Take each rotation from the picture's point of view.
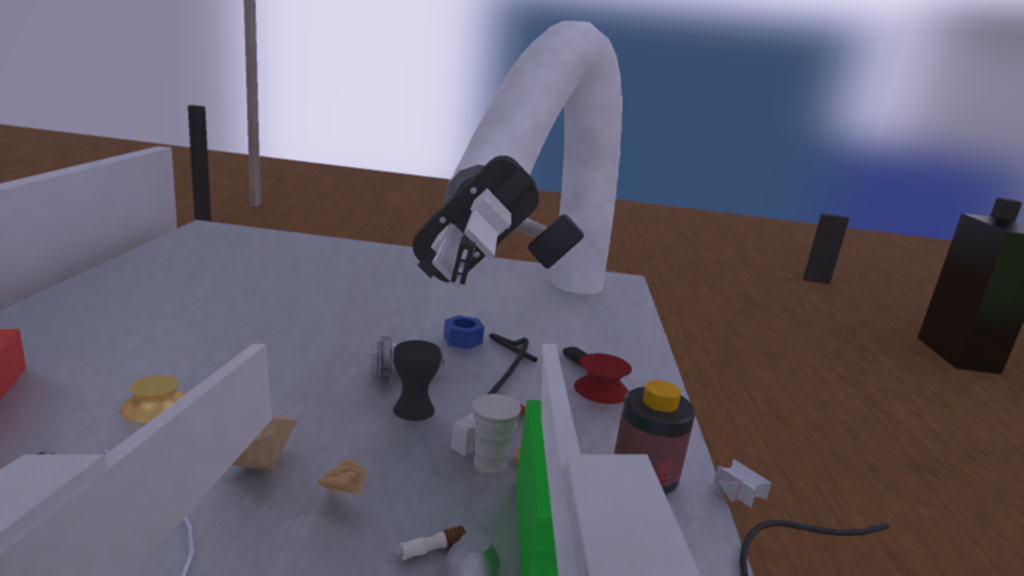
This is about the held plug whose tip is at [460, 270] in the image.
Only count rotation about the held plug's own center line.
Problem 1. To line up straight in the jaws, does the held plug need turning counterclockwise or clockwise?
clockwise
